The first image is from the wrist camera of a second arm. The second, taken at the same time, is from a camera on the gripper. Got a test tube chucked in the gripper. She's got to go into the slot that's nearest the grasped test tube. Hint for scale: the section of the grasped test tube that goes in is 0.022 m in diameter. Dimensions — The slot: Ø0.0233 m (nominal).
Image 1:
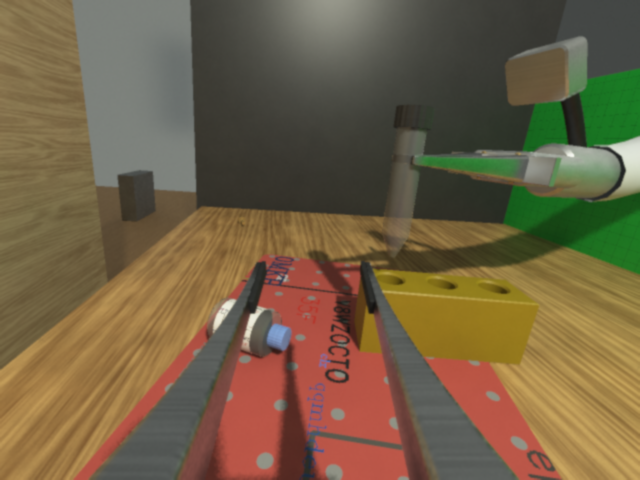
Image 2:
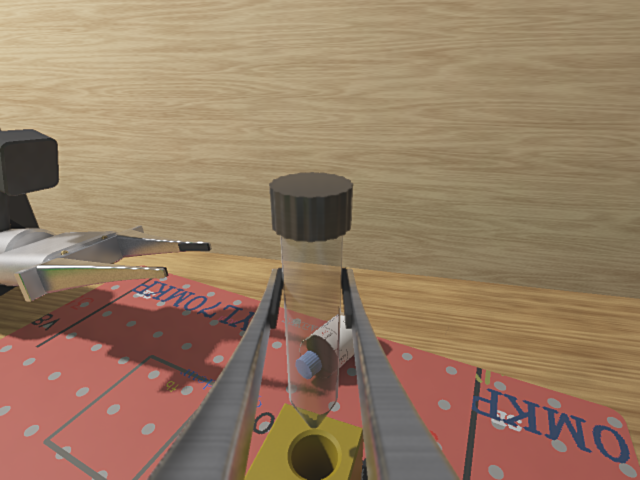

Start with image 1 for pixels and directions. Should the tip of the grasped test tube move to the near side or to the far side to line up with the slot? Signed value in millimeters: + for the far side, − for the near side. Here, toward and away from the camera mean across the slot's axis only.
0.9

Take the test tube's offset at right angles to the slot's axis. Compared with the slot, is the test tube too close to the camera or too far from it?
Too close

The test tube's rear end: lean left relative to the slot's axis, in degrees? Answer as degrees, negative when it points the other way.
0

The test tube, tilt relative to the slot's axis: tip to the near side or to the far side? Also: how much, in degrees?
1° to the near side
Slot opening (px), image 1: [389, 278]
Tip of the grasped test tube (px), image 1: [391, 256]
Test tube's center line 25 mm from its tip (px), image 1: [396, 227]
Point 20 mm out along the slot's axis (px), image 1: [393, 256]
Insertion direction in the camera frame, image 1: [-0.09, 0.95, 0.29]
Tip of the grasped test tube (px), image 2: [313, 423]
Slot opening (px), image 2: [314, 453]
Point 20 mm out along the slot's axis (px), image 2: [313, 426]
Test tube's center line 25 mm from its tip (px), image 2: [313, 385]
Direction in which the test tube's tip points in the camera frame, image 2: [0.00, 0.90, 0.44]
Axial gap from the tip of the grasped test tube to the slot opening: 20.3 mm
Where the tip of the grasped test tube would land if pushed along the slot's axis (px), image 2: [314, 450]
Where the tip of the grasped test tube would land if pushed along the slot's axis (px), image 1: [388, 278]

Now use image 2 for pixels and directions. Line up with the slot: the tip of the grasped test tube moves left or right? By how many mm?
0.1 mm left

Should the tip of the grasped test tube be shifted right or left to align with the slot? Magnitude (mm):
0.1 mm left

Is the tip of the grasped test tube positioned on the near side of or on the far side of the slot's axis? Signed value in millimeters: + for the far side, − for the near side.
1.7

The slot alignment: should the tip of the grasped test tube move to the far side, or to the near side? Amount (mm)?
1.7 mm to the near side
